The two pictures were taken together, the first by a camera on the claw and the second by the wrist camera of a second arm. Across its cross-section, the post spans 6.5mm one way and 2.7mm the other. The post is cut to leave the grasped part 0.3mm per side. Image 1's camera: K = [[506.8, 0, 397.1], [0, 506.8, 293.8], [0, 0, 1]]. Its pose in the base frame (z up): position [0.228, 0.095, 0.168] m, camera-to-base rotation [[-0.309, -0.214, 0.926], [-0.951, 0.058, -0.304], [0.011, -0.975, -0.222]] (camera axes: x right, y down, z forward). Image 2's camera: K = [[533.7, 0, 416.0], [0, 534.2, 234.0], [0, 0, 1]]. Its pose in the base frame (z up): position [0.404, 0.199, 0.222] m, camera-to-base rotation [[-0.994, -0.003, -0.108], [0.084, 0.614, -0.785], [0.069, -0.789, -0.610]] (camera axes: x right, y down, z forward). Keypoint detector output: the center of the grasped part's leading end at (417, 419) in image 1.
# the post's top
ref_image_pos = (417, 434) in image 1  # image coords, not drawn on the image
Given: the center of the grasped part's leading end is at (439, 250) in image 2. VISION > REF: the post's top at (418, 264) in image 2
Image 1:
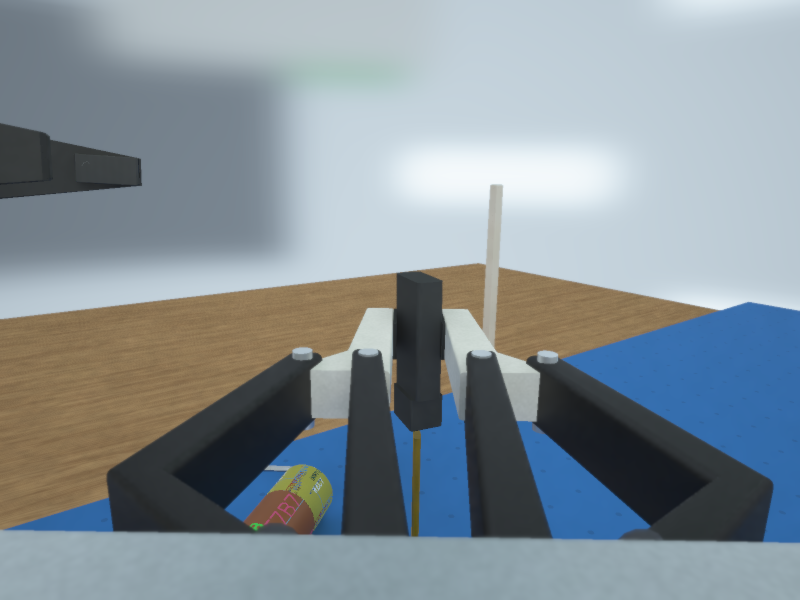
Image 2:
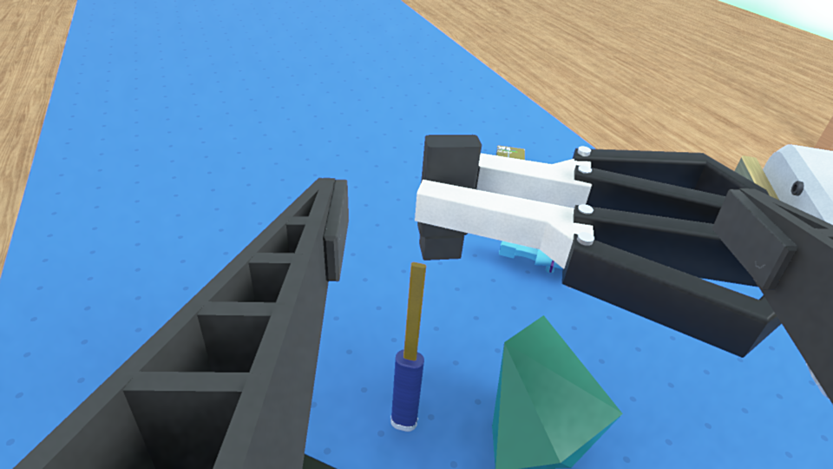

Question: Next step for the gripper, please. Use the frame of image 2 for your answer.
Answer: Roll the grasped part 22.3° clockwise, as seen from its tail end. Shift the grasped part 7.7 mm left and 1.6 mm away from the camera. Then slide it straight on.

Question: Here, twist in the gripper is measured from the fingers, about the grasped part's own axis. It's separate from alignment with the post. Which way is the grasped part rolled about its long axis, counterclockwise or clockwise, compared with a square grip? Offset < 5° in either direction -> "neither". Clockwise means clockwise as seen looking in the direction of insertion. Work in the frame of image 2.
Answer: Counterclockwise
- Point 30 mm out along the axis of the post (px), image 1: (418, 353)
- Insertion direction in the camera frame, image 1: [-0.01, 0.98, 0.22]
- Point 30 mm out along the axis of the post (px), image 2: (424, 203)
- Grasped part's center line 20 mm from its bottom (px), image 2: (444, 209)
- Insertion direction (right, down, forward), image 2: [-0.07, 0.79, 0.61]
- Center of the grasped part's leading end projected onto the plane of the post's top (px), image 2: (437, 269)
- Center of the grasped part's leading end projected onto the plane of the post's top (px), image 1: (416, 446)

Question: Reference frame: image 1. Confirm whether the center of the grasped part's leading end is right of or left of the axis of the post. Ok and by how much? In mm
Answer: 0.1 mm left
